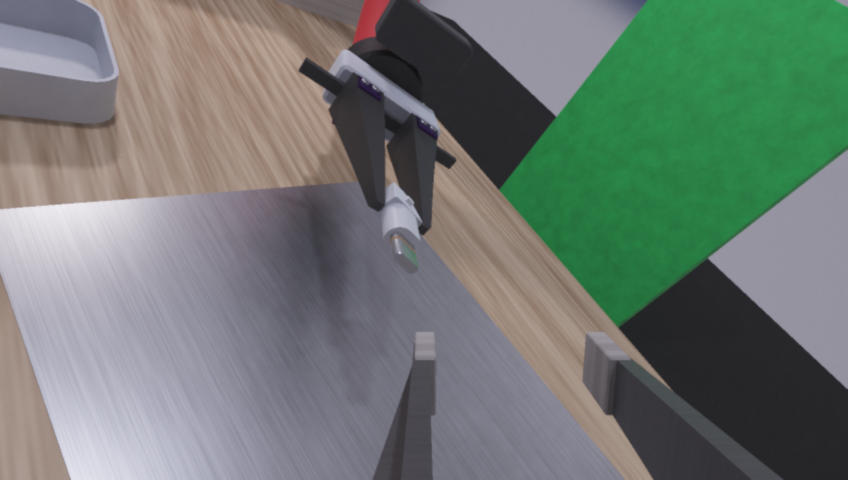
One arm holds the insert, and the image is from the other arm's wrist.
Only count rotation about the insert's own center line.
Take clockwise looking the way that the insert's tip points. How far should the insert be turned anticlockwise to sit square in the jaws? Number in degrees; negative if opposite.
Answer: -16.3

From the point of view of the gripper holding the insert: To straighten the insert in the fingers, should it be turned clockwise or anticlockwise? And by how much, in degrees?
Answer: 16.3° clockwise
